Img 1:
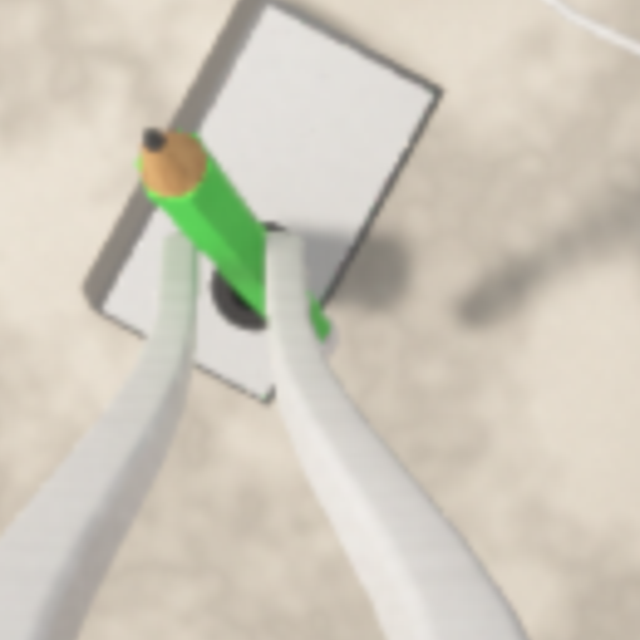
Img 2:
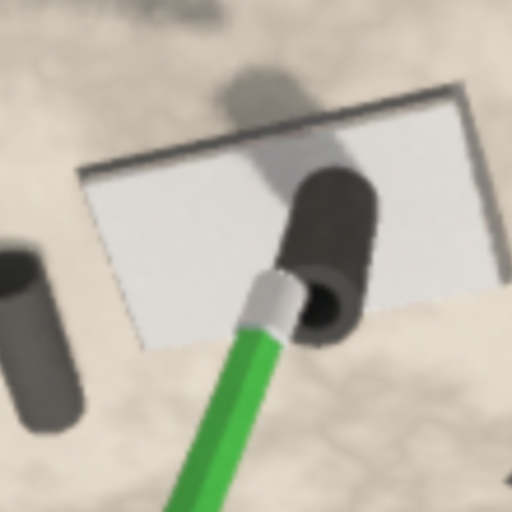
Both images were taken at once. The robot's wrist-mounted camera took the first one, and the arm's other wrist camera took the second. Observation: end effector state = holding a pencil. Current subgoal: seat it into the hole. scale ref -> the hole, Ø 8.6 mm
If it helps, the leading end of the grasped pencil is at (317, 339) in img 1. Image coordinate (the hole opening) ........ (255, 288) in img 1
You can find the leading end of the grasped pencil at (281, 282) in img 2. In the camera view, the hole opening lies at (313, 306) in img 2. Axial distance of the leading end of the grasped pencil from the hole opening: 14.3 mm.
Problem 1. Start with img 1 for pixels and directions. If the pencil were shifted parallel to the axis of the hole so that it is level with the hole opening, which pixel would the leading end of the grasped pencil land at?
(316, 323)

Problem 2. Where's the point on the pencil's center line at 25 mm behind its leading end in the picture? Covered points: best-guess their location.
(295, 313)

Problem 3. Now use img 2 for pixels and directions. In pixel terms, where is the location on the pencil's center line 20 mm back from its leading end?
(239, 391)

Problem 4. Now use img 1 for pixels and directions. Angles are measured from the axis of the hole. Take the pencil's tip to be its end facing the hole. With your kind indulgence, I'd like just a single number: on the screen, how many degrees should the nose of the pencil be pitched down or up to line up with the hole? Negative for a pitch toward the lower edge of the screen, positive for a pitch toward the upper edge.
+21°

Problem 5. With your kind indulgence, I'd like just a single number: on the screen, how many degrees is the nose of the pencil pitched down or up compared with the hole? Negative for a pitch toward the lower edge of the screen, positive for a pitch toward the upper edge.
-21°

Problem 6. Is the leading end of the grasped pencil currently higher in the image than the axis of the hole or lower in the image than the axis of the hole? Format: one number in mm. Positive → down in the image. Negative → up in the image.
7

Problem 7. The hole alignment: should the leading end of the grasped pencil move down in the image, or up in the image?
up

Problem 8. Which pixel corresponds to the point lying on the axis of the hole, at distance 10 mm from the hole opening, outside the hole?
(252, 297)

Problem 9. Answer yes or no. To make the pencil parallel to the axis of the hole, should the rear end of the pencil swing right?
yes

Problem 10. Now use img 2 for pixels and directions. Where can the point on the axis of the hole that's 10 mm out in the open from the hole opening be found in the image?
(305, 340)

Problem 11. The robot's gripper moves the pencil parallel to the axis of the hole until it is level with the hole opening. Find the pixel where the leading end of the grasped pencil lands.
(294, 237)

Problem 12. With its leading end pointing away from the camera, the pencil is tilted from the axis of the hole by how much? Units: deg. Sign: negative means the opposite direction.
-22

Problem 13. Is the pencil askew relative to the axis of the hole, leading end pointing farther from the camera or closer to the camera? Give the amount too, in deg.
22 degrees closer
